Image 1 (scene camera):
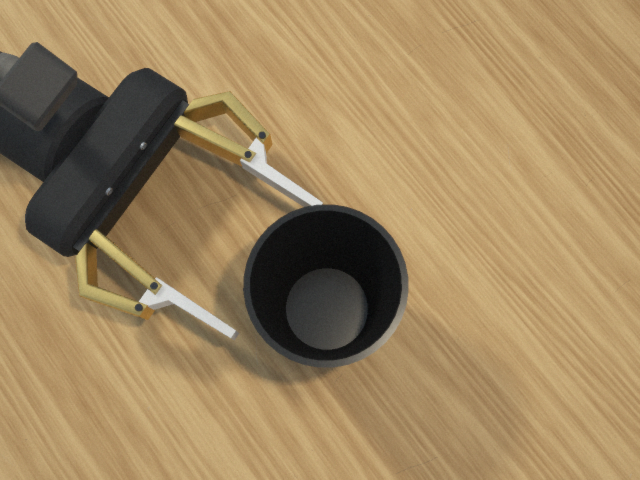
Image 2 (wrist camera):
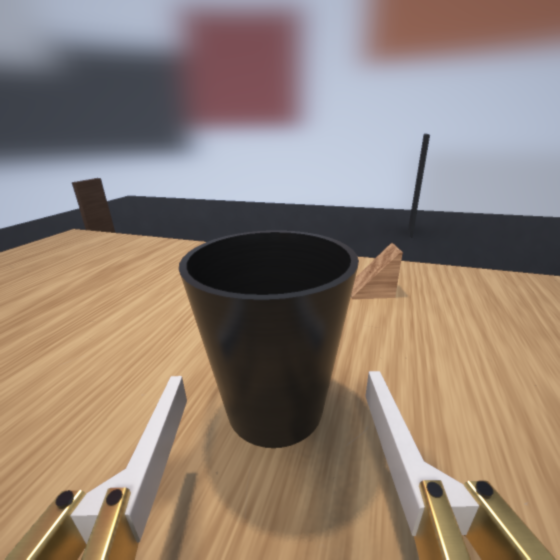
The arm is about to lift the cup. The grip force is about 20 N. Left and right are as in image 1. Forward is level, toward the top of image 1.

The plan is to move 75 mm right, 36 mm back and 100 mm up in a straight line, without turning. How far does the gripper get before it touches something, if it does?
About 46 mm
